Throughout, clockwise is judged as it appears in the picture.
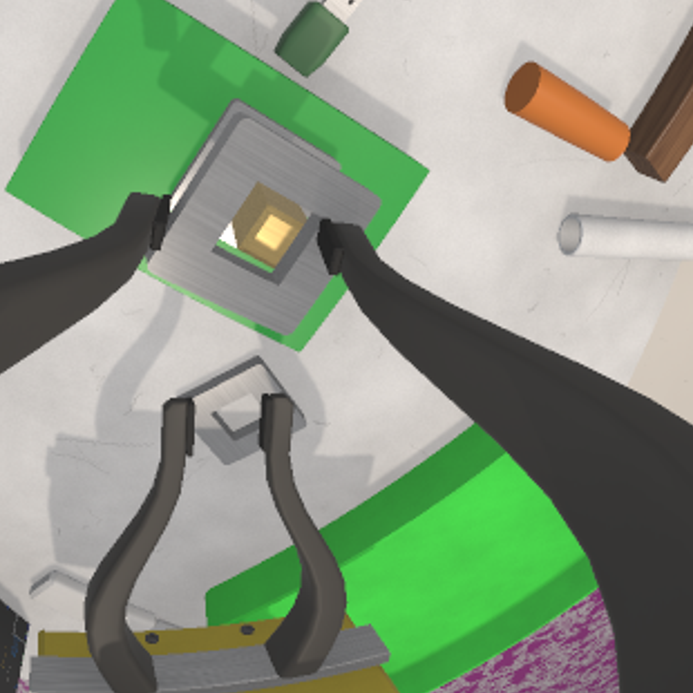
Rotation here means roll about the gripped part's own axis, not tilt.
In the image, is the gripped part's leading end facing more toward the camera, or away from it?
away
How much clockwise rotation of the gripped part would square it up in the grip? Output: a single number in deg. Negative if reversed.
-24
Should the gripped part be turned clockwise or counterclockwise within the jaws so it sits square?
counterclockwise
